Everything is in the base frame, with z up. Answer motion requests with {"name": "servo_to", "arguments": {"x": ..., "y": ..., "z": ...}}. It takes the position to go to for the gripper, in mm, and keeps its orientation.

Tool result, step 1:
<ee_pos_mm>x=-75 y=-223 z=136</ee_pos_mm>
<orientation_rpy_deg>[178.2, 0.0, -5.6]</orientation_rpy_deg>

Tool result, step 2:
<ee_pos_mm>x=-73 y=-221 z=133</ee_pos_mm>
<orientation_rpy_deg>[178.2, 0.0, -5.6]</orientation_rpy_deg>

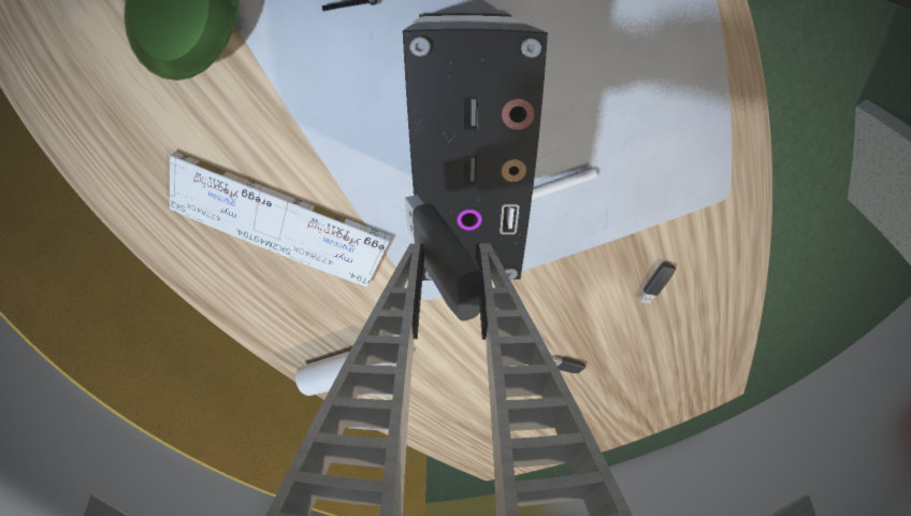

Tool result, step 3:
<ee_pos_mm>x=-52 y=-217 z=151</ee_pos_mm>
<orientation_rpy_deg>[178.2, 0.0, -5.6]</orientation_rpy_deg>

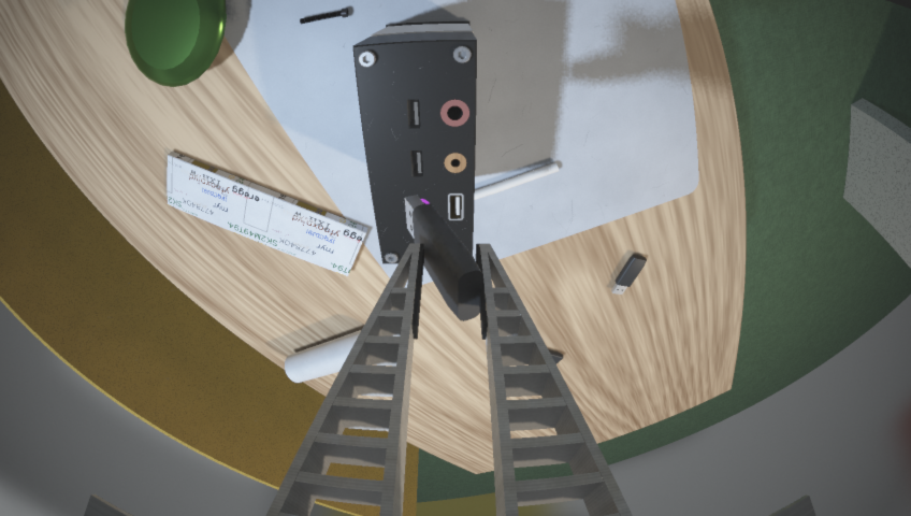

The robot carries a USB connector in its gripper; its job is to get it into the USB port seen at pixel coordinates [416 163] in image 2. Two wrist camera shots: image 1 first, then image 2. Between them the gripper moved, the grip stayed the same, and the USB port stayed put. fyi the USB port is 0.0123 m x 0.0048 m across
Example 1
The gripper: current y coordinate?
-217
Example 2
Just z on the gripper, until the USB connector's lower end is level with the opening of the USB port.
{"name": "servo_to", "arguments": {"x": -52, "y": -217, "z": 114}}
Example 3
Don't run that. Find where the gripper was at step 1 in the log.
x=-75 y=-223 z=136
